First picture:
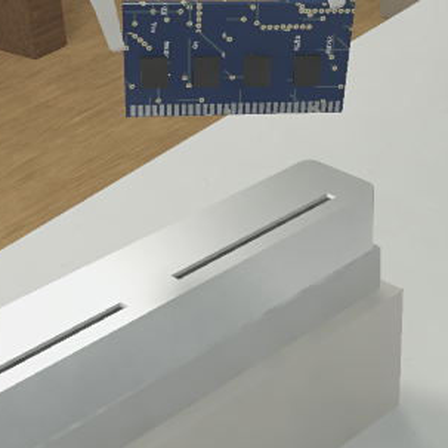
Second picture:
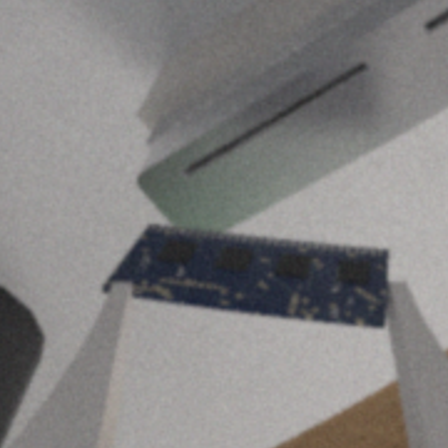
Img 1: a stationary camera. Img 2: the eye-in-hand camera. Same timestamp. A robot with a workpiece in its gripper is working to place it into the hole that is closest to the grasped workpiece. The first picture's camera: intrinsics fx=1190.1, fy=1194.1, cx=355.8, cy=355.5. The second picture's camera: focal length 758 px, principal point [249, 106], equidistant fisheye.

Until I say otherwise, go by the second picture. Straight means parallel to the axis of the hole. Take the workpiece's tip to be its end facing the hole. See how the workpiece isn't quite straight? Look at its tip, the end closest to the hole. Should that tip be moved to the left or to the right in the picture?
Left
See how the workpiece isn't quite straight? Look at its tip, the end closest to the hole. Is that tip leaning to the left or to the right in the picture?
Right
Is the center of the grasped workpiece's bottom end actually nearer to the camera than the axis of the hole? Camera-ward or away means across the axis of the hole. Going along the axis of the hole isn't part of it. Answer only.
No
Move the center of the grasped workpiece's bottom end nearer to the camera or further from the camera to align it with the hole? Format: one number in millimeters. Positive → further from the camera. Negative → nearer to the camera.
-17
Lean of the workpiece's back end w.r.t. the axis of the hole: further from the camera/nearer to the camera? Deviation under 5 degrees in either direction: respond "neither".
Nearer
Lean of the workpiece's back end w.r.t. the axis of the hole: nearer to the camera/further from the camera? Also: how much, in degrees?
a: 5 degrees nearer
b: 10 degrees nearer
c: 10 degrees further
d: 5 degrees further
b
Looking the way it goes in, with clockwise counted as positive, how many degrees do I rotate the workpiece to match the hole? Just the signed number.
-37
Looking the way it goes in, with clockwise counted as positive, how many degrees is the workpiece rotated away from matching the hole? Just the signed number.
+37
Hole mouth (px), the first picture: [257, 234]
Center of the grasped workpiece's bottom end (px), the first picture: [235, 113]
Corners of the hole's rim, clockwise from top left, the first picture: [175, 274], [325, 195], [330, 197], [180, 277]
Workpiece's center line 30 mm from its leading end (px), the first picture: [240, 19]
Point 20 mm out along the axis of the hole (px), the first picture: [254, 171]
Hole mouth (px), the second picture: [270, 123]
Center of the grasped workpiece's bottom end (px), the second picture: [266, 239]
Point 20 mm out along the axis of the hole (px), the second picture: [262, 160]
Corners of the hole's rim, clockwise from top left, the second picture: [183, 170], [361, 64], [365, 70], [188, 175]
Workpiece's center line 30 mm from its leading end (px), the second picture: [243, 298]
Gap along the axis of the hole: 30 mm
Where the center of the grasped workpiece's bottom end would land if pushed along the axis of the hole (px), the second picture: [277, 177]
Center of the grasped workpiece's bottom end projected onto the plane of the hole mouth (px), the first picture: [241, 206]
